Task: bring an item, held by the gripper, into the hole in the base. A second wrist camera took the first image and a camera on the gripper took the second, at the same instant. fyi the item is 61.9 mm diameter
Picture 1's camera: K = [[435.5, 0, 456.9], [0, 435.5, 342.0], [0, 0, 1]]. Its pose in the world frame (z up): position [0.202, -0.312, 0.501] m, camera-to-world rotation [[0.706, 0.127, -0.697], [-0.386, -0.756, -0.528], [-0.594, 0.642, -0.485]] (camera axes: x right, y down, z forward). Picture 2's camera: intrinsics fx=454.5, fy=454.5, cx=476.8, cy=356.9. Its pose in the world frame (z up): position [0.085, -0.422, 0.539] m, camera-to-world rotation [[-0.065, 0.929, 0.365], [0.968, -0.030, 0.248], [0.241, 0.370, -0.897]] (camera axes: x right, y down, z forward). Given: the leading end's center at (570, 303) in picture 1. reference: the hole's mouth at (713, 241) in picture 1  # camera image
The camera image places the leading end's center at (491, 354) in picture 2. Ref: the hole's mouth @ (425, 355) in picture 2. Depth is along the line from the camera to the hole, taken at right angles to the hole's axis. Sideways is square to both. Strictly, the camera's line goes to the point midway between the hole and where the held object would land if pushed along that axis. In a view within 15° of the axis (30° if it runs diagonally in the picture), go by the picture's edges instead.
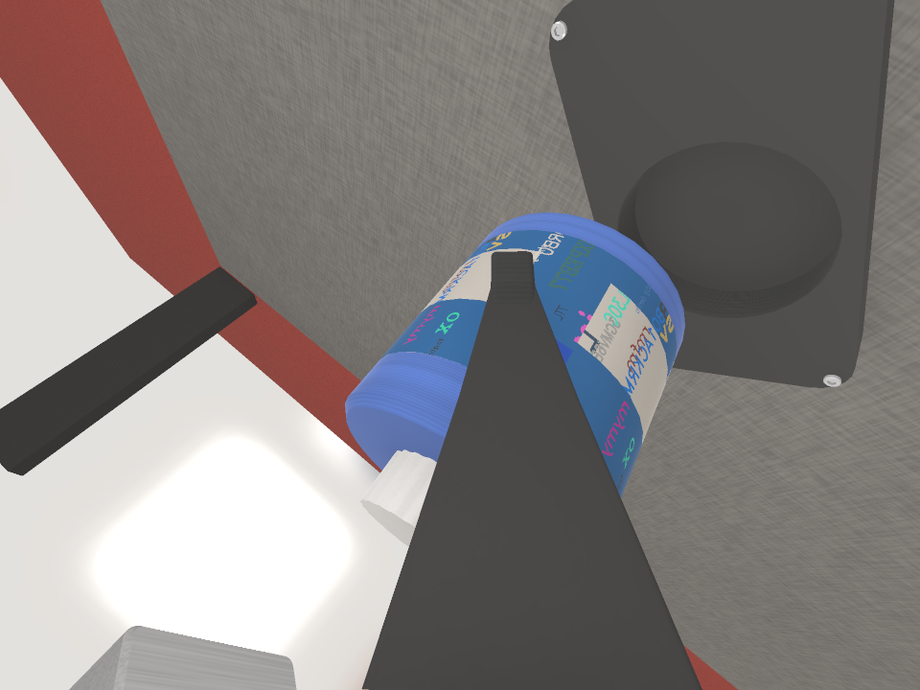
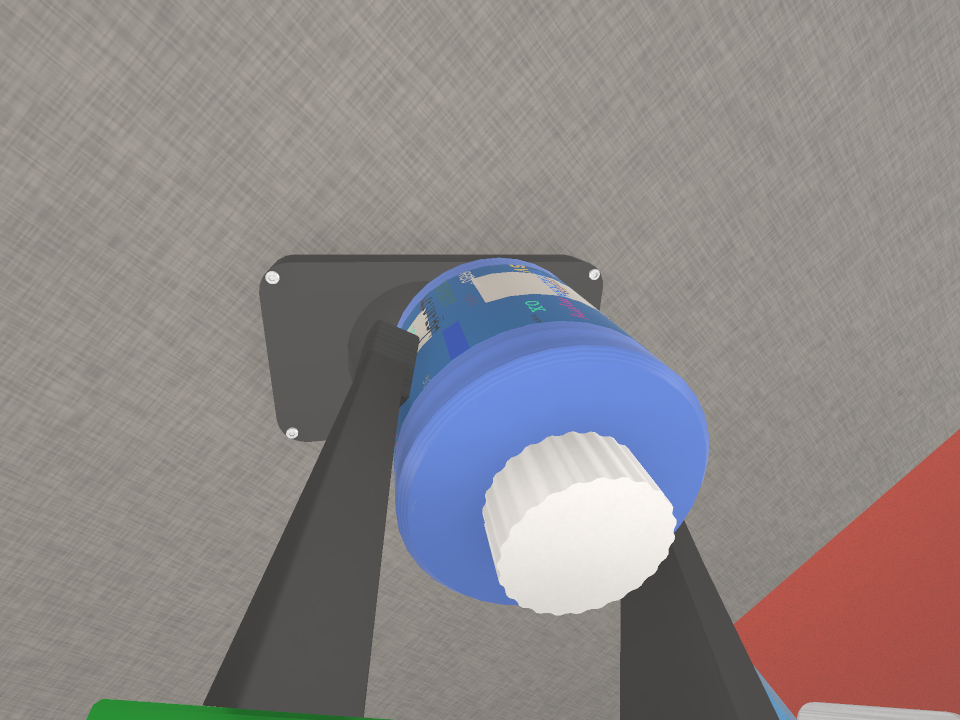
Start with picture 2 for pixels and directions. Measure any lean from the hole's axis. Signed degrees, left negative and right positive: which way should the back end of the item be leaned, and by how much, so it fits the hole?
+4°
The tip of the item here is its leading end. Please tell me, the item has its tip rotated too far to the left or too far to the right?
Too far to the right.
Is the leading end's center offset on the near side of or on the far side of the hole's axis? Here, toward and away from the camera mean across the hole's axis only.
Near side
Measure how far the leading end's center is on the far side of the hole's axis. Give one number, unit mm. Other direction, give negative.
-12.7
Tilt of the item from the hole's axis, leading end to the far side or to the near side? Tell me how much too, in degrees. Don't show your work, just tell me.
Near side, 2°
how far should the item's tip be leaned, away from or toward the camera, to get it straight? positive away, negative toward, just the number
+2°
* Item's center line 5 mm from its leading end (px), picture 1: (563, 314)
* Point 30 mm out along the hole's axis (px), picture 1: (682, 294)
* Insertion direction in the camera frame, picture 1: [0.59, -0.64, 0.48]
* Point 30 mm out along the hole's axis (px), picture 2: (436, 385)
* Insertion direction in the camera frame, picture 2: [-0.24, -0.37, 0.90]
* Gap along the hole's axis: 54.2 mm
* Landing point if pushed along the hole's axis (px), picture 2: (456, 307)
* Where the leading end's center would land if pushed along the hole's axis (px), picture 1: (642, 211)
